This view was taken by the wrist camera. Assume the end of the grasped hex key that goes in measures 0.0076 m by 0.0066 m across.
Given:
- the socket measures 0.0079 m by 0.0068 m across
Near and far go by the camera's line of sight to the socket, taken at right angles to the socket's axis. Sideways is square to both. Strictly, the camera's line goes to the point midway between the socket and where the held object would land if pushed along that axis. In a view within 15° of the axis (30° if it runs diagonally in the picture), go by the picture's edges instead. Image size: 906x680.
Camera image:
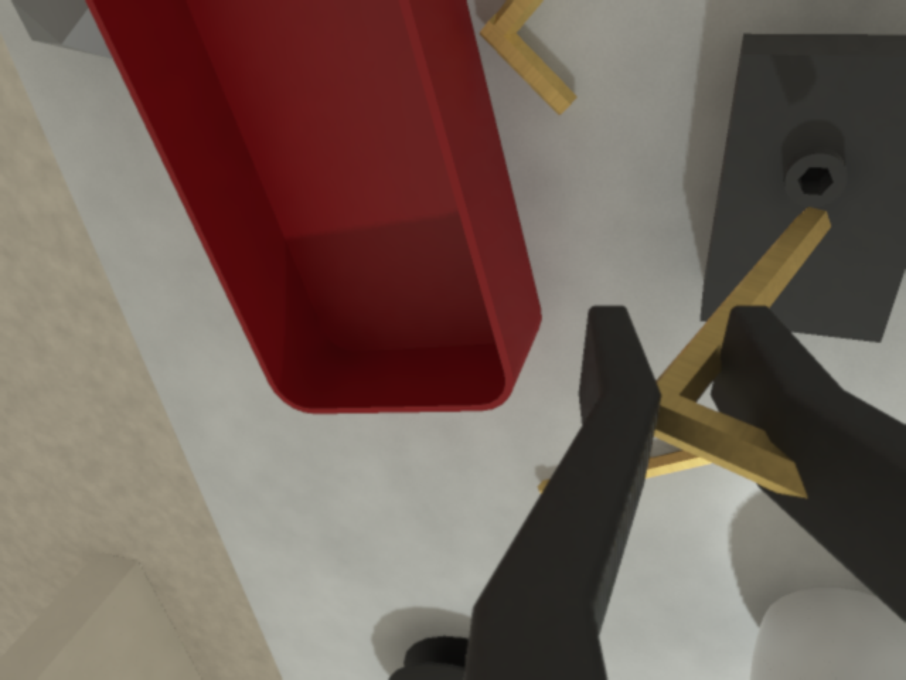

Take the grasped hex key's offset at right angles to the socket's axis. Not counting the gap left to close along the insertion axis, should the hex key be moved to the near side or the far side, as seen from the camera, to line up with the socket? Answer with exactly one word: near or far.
near
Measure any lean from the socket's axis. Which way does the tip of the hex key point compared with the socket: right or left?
Right
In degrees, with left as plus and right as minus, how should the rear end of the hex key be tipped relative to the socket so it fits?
-19°
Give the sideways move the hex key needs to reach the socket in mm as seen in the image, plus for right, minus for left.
+1.9 mm
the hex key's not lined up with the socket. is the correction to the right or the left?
to the right
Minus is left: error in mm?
-1.9 mm
